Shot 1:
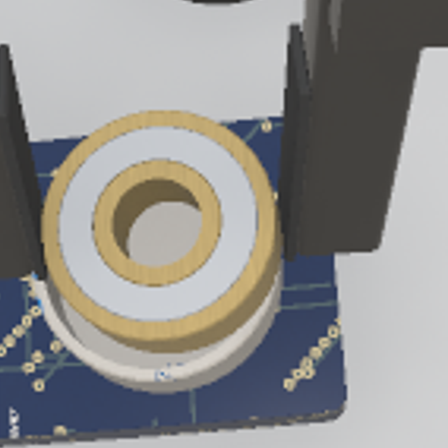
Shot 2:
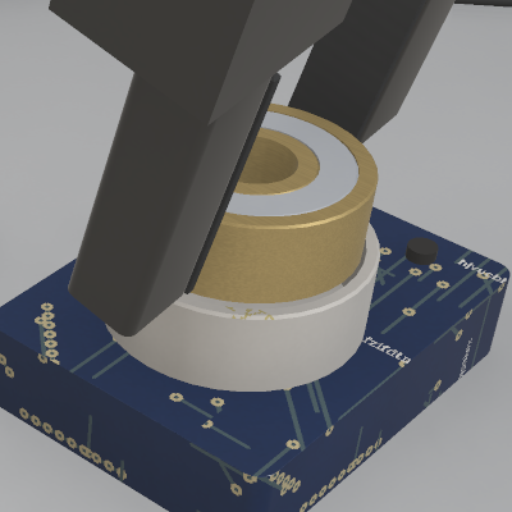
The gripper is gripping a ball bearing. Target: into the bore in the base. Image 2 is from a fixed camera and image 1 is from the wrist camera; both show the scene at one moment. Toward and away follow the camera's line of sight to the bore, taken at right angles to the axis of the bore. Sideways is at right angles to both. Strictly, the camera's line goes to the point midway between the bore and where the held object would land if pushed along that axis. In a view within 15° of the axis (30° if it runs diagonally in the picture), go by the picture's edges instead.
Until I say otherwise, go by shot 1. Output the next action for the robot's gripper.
Shift the ball bearing 3 mm left. Then push it straight in.
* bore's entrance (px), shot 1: (153, 256)
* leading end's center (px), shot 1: (170, 242)
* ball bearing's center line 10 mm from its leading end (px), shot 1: (158, 225)
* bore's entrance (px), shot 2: (241, 235)
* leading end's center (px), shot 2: (238, 232)
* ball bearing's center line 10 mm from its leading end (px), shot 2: (248, 169)
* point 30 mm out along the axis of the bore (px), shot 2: (267, 40)
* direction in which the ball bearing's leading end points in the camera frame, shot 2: [0.00, 0.79, 0.61]
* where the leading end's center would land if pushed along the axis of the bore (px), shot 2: (236, 247)
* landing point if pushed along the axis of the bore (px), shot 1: (172, 246)
